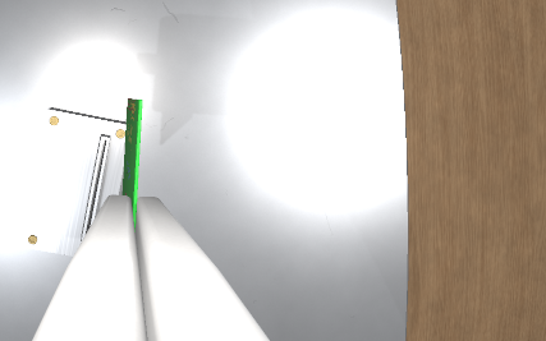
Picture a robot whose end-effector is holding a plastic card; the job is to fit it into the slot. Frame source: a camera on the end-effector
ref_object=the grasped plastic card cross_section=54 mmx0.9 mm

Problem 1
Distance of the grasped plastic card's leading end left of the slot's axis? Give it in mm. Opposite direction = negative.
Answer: -11.8
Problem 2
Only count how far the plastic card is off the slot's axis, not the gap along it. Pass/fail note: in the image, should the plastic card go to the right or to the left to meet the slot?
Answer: To the left
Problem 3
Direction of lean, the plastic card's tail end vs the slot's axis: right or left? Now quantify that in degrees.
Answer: left, 1°
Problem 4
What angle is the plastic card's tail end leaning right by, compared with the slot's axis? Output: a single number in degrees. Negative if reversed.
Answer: -1
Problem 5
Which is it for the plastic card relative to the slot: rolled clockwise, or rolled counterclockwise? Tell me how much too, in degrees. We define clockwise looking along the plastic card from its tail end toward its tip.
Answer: counterclockwise, 8°
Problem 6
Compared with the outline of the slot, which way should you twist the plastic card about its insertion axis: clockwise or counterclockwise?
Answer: Twist it clockwise.
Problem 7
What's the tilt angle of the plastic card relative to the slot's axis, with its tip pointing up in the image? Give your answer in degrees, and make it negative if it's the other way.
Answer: 0
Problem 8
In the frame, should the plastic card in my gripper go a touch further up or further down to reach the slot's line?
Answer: down
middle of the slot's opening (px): (95, 190)
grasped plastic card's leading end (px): (124, 168)
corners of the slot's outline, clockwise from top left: (103, 140), (106, 141), (87, 238), (84, 237)
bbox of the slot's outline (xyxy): [84, 140, 106, 238]
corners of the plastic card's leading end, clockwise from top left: (127, 101), (129, 101), (122, 233), (120, 233)
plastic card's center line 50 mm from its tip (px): (129, 188)
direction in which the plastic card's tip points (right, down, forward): [-0.08, -0.06, 1.00]
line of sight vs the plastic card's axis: 7°
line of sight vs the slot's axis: 9°
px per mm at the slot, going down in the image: 1.8
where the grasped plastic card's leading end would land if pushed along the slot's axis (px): (117, 147)
